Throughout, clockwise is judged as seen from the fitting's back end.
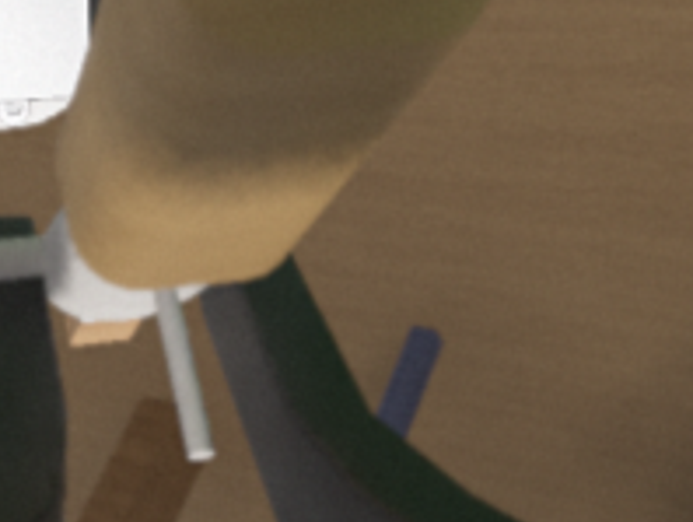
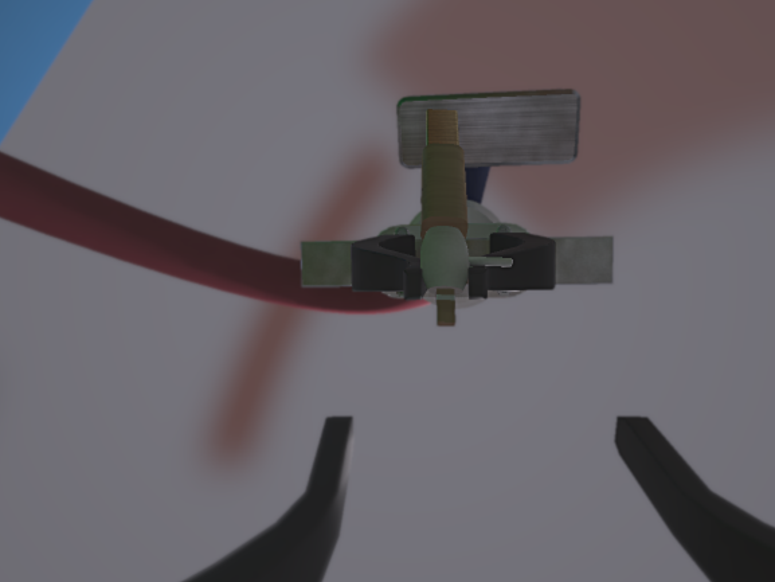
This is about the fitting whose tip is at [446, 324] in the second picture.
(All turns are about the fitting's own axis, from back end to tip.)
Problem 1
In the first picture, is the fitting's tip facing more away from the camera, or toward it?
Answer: away
